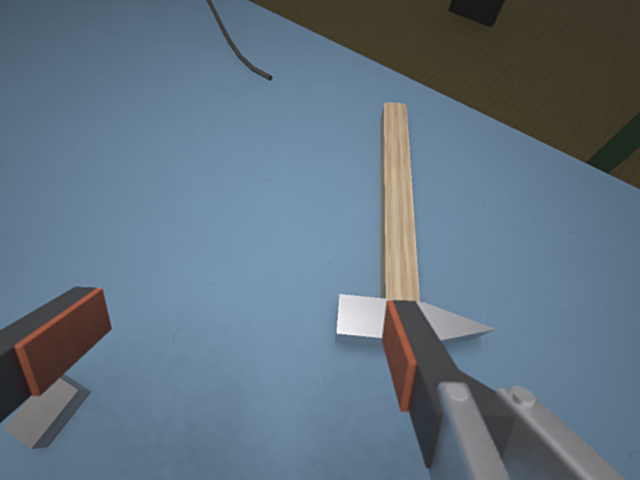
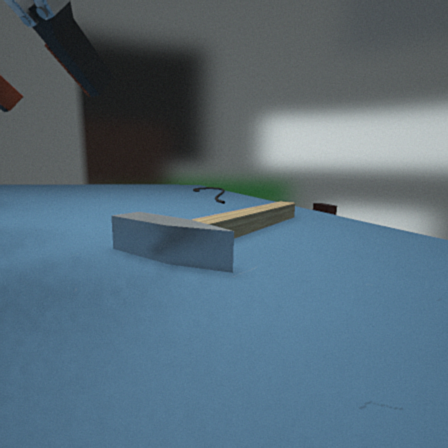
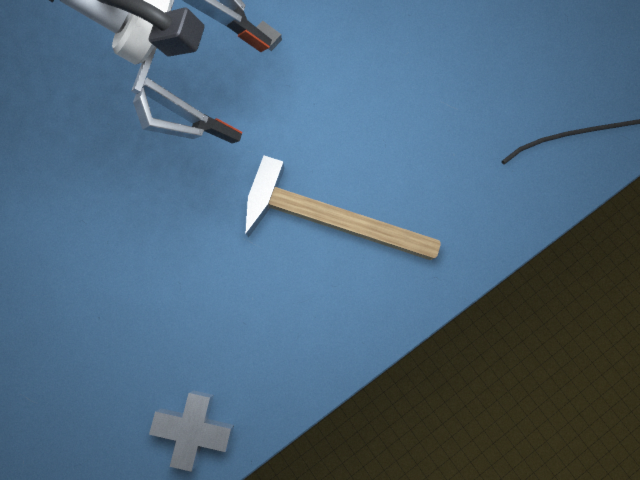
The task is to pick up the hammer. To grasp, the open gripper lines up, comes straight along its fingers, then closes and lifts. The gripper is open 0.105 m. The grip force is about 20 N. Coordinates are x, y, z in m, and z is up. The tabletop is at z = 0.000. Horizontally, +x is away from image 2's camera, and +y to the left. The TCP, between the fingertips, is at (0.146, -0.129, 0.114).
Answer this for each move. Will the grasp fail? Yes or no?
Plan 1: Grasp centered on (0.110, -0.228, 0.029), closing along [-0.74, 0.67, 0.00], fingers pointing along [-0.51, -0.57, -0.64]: No
